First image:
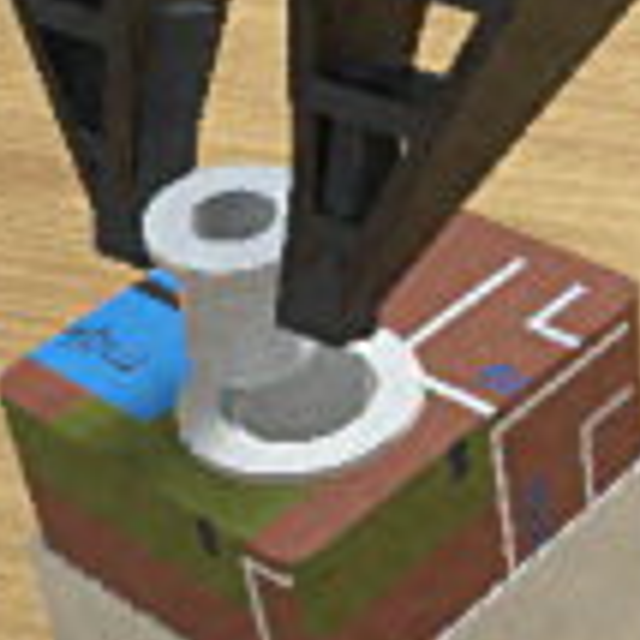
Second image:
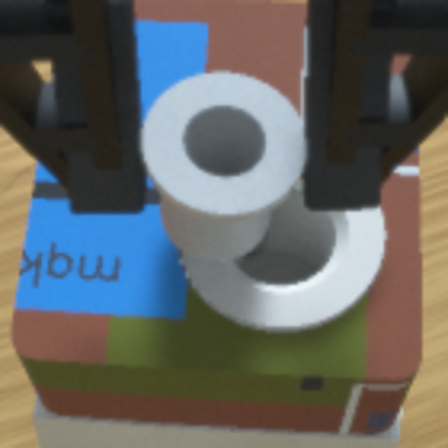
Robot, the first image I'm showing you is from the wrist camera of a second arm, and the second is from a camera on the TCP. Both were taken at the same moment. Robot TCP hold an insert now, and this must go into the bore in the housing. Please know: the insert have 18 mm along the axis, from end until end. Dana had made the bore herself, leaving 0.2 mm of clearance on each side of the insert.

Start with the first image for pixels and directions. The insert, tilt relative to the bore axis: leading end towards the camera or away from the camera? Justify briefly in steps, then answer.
Leading end at [250, 345]
10 mm back along its center line: [240, 276]
If it were straight, that would be at [236, 274]
The difference has a component of 3.0 px towards the camera
At about 4.95 px/mm, that's 3.0 / 4.95 = 0.6 mm
Its rear end leans asin(0.6 / 10) = 3° that way, so its leading end points away from the camera
Final answer: Away

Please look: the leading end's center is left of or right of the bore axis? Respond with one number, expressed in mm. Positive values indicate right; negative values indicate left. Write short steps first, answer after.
Leading end at [250, 345], bore at [298, 391]
Gap along the axis ≈ 1.8 mm
Pushed straight in, it lands at [253, 358]
Its miss has a component of 37.5 px left
Scale that way ≈ 8.73 px/mm
Offset = 37.5 / 8.73 = 4.3 mm
Final answer: -4.3

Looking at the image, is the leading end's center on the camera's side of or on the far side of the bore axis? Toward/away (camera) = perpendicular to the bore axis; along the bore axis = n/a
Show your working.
The first image: leading end at [250, 345], bore at [298, 391]
The second image: leading end at [215, 211], bore at [281, 230]
Let g be the gap along the axis, d the offset away from the first image's camera, and s the offset to the right in the first image
s ≈ -4.3 mm
In the first image it looks 6.2 mm out along the axis: 0.8 g + 0.6 d + 0.01 s = 6.2
In the second image it looks -9.0 mm across the axis (right is positive): -0.82 d + 0.57 s = -9.0
Solving: g = 1.8 mm, d = 8.0 mm
Final answer: Far side

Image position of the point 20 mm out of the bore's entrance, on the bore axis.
[270, 243]

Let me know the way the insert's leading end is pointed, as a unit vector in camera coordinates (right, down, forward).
[-0.05, 0.78, 0.62]

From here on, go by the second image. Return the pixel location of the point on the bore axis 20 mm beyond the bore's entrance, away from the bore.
[287, 153]

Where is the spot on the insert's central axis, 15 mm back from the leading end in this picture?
[222, 154]

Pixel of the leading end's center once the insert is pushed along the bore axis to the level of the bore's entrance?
[215, 217]
